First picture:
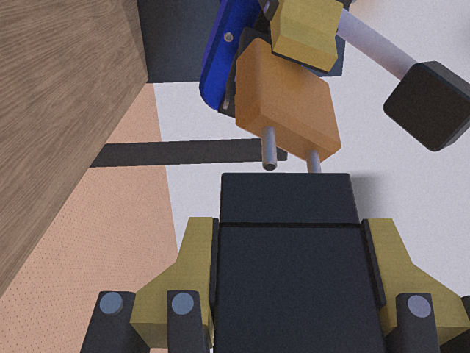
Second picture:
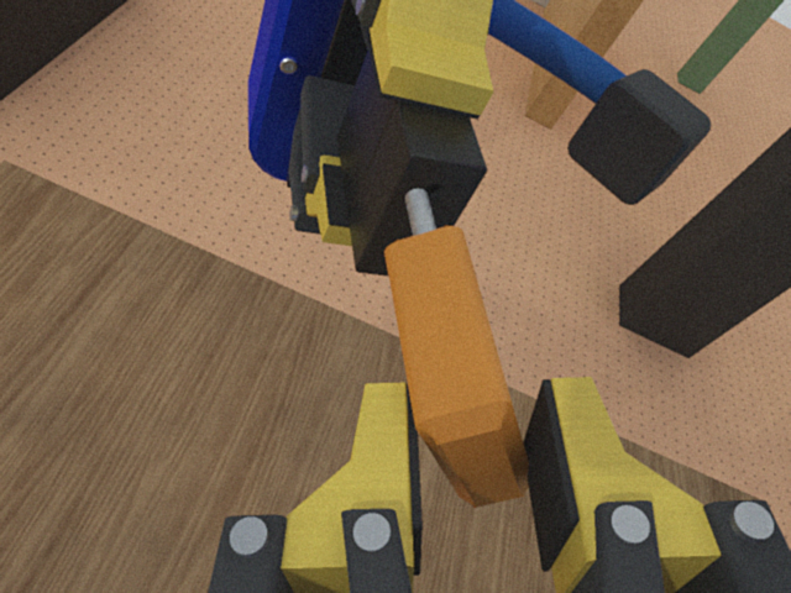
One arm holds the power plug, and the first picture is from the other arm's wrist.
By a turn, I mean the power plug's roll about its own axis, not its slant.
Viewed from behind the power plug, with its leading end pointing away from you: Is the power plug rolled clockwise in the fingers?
no
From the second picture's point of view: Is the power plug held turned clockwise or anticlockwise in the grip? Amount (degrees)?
14° anticlockwise
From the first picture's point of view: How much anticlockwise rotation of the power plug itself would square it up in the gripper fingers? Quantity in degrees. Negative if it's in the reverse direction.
14
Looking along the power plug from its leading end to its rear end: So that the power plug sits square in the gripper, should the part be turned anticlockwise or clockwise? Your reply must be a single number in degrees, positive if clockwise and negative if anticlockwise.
-14
